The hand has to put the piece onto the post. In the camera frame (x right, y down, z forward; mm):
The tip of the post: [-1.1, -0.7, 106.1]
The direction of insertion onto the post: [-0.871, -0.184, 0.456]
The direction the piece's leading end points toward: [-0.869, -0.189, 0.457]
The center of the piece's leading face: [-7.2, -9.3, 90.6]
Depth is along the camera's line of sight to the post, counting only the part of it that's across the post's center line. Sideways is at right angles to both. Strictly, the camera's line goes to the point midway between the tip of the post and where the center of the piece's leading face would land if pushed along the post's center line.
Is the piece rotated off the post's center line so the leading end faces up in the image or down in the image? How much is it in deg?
0°
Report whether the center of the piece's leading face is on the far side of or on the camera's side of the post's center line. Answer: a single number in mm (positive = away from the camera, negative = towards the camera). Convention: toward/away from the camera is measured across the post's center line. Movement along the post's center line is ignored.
-17.0
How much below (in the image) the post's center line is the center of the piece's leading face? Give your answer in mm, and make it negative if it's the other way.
-7.9
